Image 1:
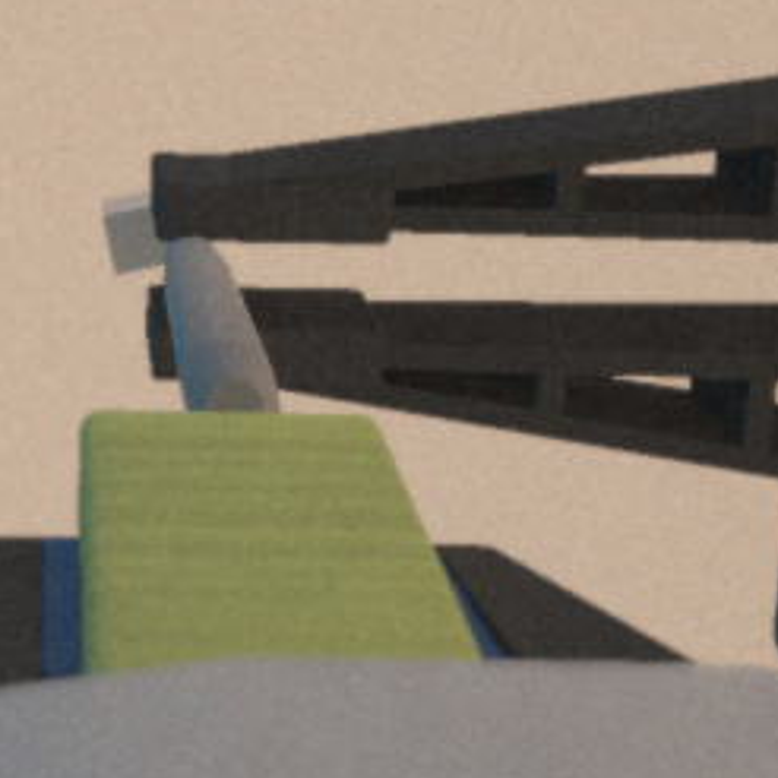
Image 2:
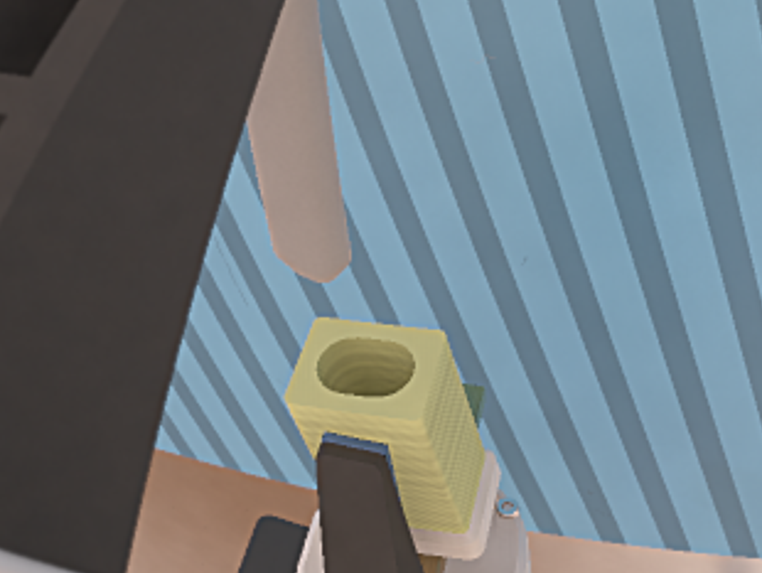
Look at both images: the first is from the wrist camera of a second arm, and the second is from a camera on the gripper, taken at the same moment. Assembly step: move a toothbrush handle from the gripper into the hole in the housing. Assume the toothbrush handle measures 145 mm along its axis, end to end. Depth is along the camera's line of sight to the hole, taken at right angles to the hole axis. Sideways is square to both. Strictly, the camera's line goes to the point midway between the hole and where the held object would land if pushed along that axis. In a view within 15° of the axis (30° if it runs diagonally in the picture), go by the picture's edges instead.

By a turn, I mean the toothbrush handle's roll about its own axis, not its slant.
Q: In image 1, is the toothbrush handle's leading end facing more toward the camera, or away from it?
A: toward

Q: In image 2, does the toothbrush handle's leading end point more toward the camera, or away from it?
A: away

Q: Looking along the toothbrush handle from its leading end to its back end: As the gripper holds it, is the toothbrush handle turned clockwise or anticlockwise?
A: anticlockwise
